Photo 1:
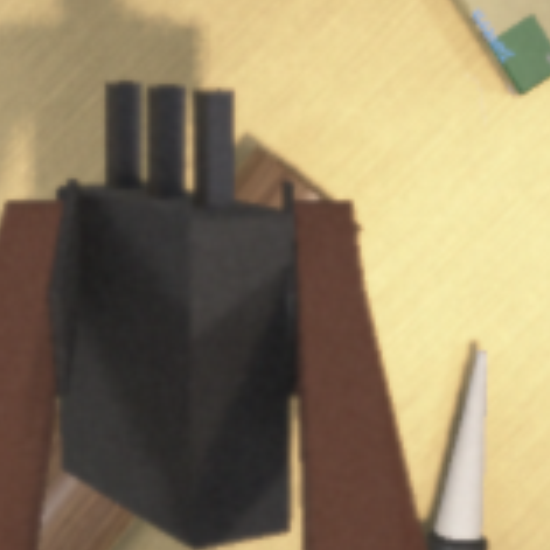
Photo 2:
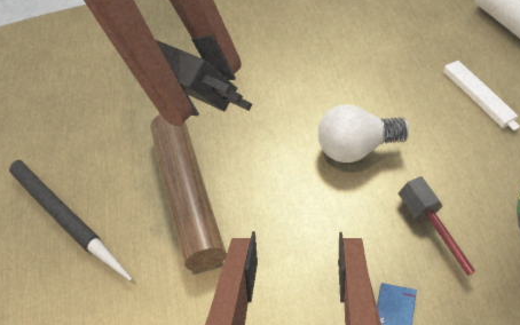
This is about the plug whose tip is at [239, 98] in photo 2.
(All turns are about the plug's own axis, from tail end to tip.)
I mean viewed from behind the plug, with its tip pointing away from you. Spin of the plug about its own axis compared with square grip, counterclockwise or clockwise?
Clockwise
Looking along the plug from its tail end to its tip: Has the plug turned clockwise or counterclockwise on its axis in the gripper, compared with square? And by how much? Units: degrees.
30 degrees clockwise
